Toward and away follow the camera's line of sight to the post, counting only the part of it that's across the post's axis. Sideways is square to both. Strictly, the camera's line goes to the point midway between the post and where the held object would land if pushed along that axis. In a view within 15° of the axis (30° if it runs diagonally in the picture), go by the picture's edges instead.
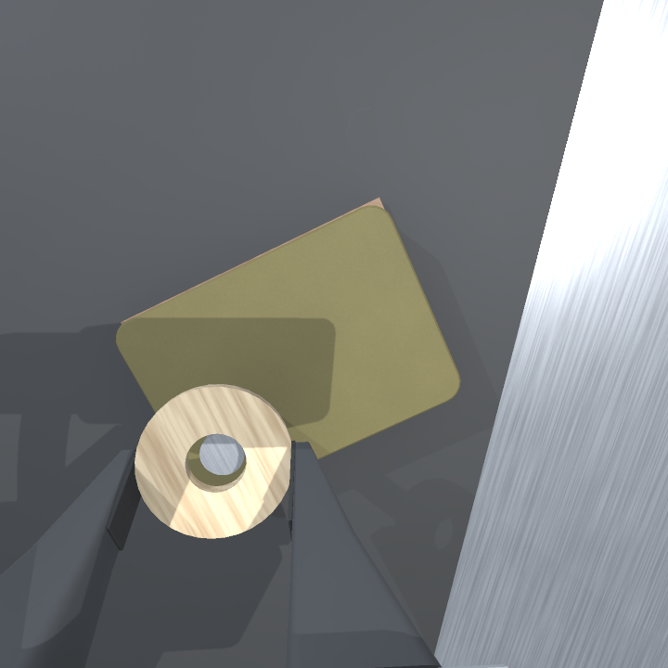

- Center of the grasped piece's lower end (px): [217, 457]
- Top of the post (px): [221, 454]
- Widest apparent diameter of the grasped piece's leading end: 154 px
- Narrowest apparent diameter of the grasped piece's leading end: 145 px
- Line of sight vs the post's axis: 28°
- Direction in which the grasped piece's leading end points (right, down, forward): [-0.15, -0.06, 0.99]
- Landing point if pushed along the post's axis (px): [221, 450]
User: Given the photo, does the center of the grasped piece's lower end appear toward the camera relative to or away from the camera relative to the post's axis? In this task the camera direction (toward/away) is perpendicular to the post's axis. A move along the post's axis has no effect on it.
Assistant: Toward
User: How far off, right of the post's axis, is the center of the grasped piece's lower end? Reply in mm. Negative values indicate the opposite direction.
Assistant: -0.6
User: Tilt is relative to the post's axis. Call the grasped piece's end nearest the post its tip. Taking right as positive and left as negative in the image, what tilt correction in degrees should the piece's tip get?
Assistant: 3°
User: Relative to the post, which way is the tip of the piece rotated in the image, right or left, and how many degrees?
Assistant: Left, 3 degrees
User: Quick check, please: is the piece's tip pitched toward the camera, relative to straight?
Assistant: No
